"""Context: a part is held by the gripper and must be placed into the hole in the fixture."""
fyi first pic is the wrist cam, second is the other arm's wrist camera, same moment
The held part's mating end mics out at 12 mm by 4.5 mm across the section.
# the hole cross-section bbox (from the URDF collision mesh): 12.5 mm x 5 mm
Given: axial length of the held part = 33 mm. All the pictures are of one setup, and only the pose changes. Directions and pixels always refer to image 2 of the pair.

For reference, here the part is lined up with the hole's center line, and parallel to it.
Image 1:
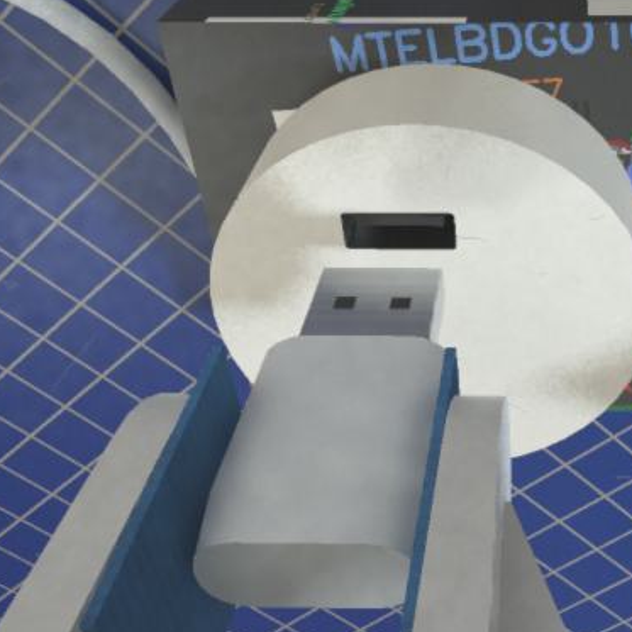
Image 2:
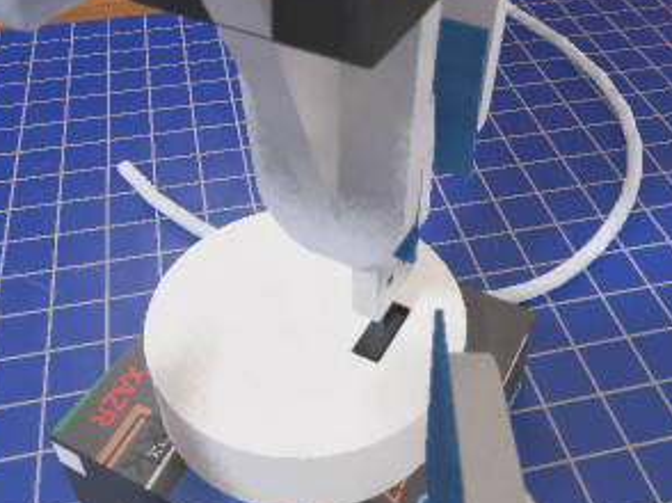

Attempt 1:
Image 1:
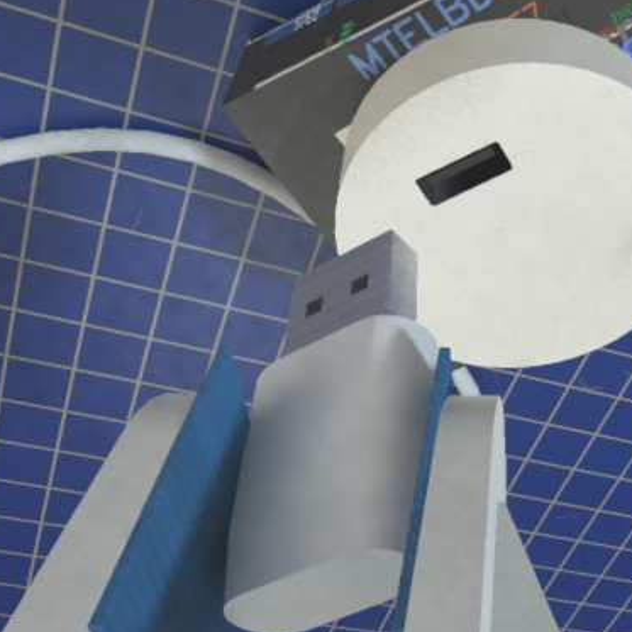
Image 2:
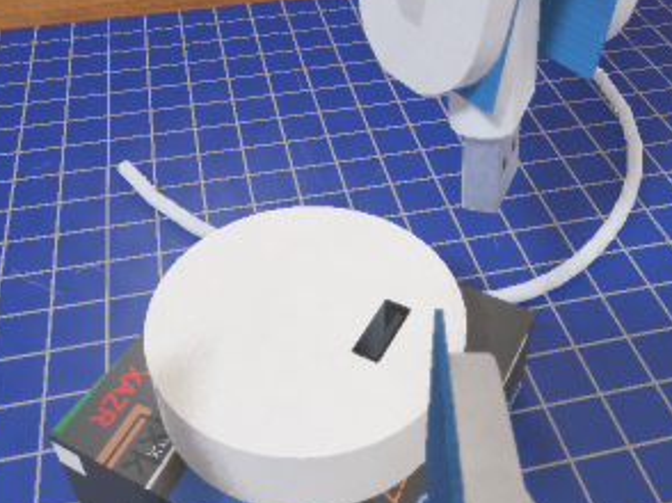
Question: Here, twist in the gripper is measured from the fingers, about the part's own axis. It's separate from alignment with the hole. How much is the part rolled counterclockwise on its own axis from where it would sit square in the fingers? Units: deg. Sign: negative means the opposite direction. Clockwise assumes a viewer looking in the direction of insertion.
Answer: 30
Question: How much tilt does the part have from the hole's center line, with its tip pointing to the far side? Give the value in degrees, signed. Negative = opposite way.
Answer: -7
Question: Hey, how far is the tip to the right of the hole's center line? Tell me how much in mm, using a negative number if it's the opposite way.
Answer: 14
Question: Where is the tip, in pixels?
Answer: [491, 187]
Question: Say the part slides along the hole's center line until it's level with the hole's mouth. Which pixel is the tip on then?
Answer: [471, 329]
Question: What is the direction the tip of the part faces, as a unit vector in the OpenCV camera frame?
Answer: [0.06, 0.84, 0.53]
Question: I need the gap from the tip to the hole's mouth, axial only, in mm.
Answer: 29 mm

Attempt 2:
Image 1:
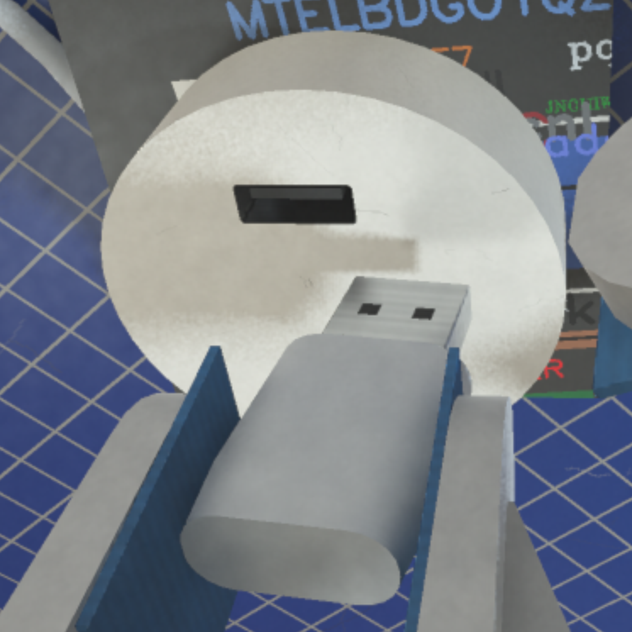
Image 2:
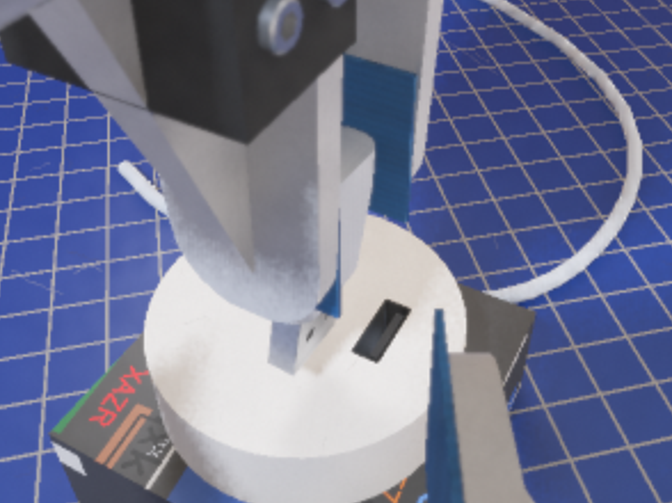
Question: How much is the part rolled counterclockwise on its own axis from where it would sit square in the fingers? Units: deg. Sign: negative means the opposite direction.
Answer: 0
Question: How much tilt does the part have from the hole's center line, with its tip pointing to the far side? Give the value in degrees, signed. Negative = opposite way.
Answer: -3
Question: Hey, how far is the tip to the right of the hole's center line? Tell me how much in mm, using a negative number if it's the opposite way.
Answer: -12
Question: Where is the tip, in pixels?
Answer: [301, 343]
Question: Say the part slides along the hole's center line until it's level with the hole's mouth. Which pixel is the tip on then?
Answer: [304, 372]
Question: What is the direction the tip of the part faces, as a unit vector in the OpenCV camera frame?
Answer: [-0.14, 0.80, 0.59]
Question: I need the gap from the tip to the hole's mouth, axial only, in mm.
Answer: 7 mm
